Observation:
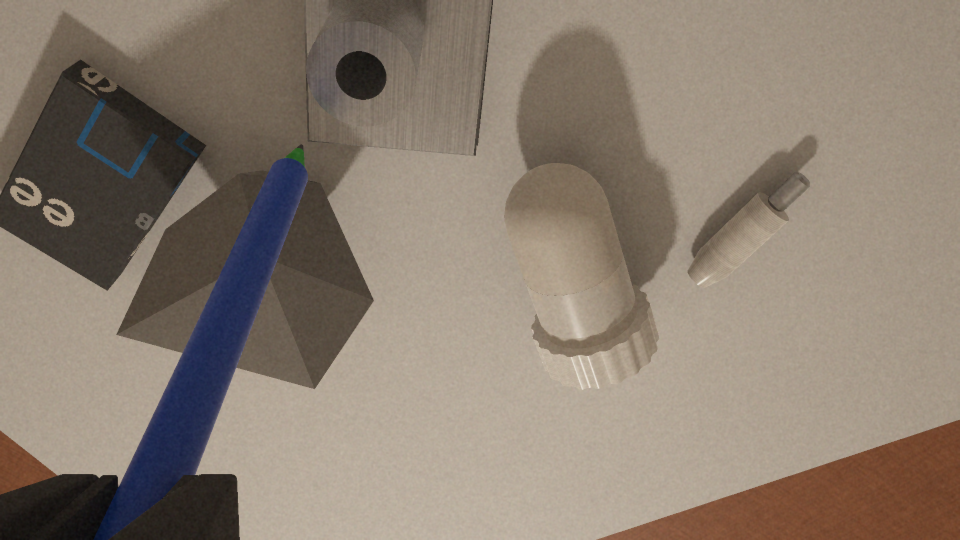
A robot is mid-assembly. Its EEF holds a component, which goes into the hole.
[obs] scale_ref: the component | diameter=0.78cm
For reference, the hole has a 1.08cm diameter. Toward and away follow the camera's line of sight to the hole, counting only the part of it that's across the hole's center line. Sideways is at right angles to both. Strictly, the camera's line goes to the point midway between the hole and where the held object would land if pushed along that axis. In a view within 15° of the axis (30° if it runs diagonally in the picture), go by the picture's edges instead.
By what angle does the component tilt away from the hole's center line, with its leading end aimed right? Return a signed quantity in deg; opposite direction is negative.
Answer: 0
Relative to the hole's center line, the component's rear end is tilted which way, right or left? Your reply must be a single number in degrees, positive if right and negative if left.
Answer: 0
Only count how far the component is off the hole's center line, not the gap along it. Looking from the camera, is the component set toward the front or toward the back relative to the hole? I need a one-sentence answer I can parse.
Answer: It is set toward the back.
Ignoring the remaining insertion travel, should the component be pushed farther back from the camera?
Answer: No.
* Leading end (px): (301, 145)
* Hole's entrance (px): (361, 75)
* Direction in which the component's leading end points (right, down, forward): [0.00, -0.56, 0.83]
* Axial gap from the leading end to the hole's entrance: 1.1 mm
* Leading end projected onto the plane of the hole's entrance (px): (302, 143)
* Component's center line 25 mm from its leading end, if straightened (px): (277, 201)
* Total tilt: 0 degrees
